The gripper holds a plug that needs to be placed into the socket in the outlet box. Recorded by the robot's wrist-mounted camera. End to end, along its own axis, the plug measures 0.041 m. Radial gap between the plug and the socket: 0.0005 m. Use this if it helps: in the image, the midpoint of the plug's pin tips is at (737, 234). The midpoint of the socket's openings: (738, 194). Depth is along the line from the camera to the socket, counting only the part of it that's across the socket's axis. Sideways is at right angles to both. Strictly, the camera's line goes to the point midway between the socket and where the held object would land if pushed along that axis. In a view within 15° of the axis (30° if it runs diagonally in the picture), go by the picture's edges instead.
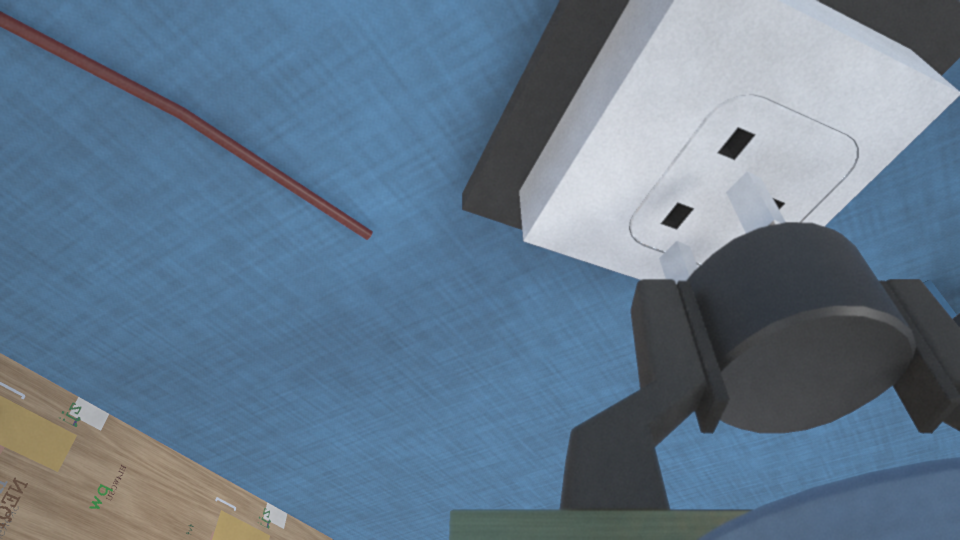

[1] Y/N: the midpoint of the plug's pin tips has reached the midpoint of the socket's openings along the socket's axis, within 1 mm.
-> No
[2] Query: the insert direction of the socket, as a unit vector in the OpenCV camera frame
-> [-0.01, -0.69, 0.73]
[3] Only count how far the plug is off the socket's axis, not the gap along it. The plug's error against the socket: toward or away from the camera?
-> Away
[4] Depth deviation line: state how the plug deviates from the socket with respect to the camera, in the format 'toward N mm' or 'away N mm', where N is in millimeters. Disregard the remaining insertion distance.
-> away 3 mm
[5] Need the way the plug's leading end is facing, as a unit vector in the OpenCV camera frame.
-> [-0.01, -0.69, 0.73]
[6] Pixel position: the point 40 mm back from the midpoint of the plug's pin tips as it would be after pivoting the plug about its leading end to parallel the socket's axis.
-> (803, 374)
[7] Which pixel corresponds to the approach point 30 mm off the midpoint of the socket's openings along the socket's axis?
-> (783, 284)
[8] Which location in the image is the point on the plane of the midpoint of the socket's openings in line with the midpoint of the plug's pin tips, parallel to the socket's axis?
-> (726, 211)
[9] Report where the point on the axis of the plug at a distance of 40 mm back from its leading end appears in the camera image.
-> (803, 374)
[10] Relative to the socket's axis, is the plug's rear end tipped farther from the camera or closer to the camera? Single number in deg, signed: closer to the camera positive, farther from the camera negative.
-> 0.0
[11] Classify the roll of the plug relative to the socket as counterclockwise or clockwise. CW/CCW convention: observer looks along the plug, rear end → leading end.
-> Clockwise
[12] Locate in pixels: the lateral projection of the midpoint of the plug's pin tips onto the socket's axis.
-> (750, 218)
